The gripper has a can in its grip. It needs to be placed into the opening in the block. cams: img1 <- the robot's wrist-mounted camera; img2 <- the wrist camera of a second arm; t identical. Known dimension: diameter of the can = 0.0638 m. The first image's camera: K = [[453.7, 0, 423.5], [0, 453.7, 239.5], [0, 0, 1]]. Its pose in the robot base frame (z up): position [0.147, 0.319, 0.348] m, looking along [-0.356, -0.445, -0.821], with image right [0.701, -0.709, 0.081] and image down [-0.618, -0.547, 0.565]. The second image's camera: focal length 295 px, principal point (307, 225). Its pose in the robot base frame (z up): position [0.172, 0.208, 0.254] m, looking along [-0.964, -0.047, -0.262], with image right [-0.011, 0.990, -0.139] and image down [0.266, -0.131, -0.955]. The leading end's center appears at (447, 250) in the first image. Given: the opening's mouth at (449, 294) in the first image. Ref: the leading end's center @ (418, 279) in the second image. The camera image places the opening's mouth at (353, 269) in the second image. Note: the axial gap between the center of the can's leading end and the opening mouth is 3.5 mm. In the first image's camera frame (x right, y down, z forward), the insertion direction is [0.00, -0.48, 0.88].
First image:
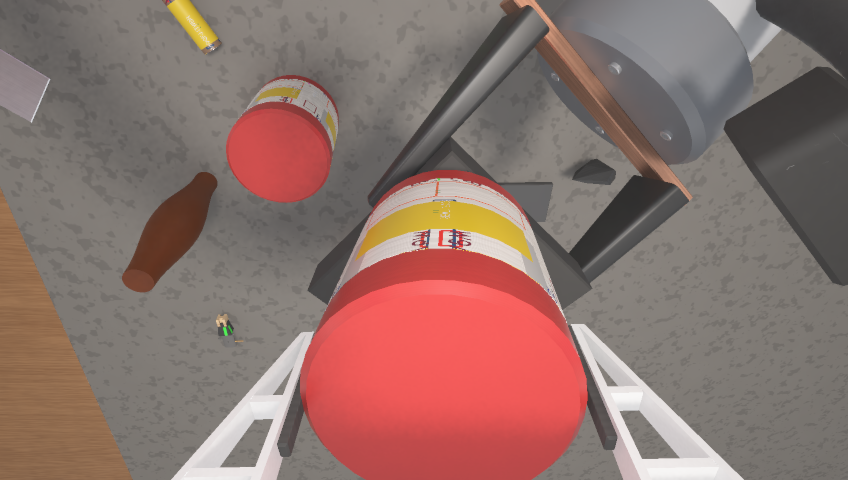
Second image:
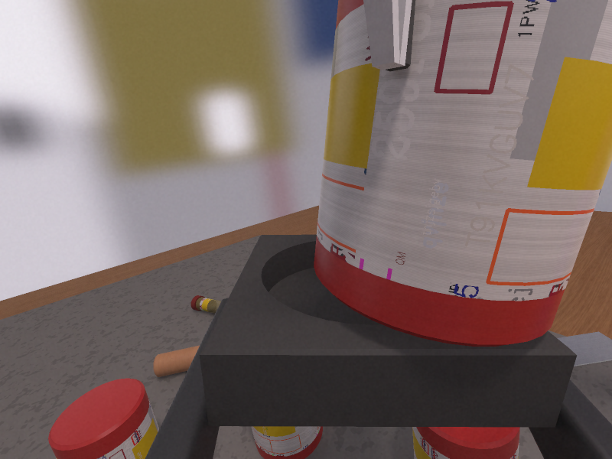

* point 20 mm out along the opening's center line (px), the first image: (452, 325)
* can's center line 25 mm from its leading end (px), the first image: (445, 284)
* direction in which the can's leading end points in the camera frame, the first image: [0.07, -0.42, 0.90]
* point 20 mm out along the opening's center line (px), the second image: (356, 214)
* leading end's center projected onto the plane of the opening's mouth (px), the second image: (417, 289)
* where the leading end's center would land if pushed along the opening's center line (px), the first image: (446, 245)
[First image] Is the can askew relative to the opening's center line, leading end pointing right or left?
right
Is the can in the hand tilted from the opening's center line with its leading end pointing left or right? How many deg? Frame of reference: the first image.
right, 3.3°
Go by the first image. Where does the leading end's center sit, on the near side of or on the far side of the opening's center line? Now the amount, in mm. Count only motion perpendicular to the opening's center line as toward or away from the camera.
near side, 22.8 mm
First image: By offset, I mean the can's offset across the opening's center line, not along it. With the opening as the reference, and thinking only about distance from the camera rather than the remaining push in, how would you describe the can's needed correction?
Further from the camera
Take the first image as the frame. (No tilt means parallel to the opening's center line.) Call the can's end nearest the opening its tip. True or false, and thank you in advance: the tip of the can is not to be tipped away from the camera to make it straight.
True
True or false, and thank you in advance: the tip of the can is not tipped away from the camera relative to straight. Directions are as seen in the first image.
False
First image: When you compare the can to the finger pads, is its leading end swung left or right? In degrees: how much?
right, 3.0°
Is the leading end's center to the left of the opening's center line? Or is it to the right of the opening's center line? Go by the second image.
right
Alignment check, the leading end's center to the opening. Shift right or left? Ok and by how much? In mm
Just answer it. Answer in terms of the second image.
left, 20.5 mm
